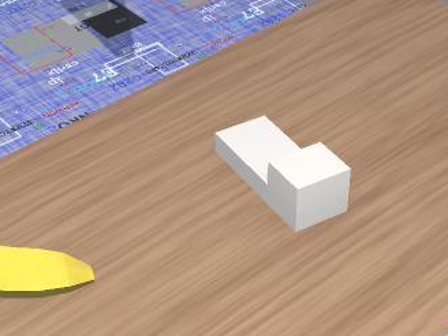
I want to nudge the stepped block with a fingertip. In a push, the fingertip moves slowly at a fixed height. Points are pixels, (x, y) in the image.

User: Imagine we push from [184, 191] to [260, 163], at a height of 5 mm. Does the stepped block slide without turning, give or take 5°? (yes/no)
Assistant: no
